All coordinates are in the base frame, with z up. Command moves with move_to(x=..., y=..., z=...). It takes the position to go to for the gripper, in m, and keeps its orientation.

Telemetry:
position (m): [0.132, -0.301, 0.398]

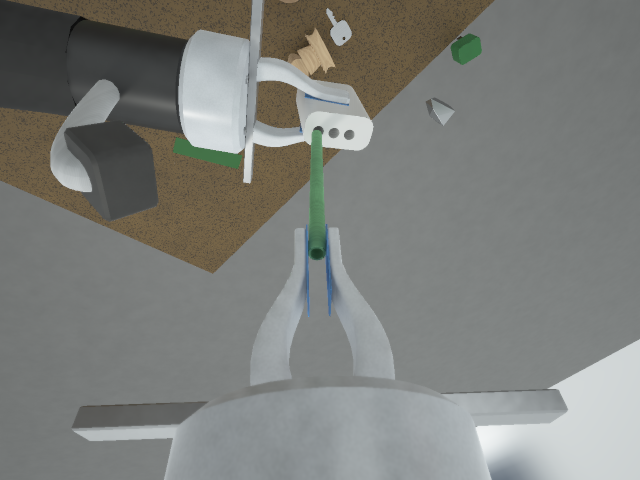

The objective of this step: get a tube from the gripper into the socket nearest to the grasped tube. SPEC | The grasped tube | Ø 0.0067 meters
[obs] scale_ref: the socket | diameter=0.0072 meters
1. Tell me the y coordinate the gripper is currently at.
-0.301
